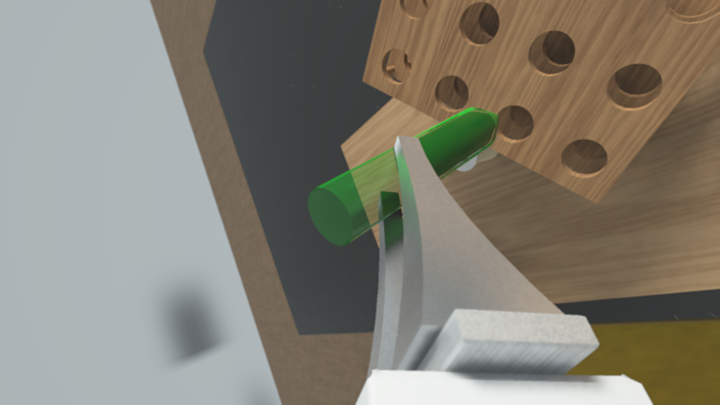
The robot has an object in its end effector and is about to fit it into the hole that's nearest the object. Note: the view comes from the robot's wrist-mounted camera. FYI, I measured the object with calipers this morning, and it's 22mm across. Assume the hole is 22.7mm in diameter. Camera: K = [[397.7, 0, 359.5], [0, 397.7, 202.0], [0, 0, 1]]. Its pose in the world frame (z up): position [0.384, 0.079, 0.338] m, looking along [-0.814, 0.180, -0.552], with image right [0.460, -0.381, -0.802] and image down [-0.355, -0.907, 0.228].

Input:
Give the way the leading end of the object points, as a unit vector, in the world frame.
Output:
[-0.05, 0.23, -0.97]
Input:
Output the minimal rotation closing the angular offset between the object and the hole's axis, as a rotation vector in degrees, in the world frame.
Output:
[4, 6, 1]
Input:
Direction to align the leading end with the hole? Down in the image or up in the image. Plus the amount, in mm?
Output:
Down, 11.4 mm
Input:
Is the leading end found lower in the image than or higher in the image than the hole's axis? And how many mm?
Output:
Higher, 11.4 mm
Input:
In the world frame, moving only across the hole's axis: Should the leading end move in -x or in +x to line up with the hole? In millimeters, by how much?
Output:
-x, 6.0 mm
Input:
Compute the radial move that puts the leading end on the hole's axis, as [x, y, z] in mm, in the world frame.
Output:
[-6.0, -10.0, -2.0]
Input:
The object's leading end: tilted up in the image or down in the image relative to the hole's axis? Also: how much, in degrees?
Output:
Up, 2.1 degrees
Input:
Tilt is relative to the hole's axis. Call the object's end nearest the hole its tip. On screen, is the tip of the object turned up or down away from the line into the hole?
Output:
up
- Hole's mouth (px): x=513, y=124
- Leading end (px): x=494, y=118
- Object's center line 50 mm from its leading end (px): x=442, y=149
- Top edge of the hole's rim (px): x=517, y=105
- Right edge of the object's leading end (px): x=498, y=119
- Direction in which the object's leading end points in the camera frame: [0.67, -0.41, 0.62]
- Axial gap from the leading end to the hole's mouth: 29.7 mm
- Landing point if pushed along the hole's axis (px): x=511, y=104
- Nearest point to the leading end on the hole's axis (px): x=496, y=139
